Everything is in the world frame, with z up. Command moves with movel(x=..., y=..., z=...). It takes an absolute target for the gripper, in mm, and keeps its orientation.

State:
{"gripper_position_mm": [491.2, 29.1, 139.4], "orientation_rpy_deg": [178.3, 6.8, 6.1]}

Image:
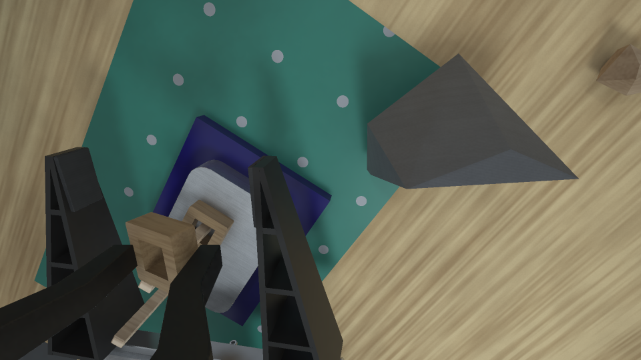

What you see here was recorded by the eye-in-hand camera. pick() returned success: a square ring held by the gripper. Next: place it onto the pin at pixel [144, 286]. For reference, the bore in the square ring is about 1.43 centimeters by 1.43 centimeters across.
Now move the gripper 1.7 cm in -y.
movel(x=491.2, y=12.1, z=139.4)

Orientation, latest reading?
[178.3, 6.8, 6.1]
